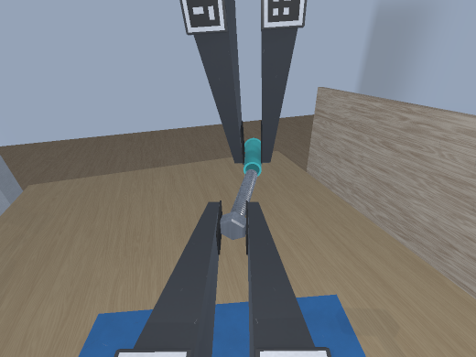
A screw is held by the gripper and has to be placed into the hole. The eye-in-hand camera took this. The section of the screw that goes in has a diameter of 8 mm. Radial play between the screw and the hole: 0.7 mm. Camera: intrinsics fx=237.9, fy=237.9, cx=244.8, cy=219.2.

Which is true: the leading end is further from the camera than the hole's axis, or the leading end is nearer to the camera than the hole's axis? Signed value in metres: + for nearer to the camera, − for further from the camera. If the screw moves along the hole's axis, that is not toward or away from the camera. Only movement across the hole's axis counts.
+0.0018
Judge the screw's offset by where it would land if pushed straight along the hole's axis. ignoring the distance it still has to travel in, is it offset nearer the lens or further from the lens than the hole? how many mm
nearer the lens, 1.8 mm
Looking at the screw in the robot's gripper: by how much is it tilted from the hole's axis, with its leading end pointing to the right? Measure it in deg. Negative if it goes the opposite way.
+9
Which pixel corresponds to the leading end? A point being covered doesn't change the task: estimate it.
(251,174)
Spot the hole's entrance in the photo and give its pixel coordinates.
(252,170)
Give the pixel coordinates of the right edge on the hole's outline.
(259,170)
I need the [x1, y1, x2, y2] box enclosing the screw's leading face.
[245, 169, 257, 179]
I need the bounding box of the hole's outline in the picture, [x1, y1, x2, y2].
[245, 163, 259, 176]
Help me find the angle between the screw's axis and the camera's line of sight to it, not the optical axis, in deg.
33
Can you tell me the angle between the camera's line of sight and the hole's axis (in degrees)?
30
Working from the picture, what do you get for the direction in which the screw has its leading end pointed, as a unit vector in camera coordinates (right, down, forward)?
[0.20, -0.66, 0.73]
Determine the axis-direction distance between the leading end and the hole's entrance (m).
0.0086
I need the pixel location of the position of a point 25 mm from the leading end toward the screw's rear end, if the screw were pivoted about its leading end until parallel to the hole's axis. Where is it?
(250,198)
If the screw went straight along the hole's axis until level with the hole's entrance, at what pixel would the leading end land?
(252,167)
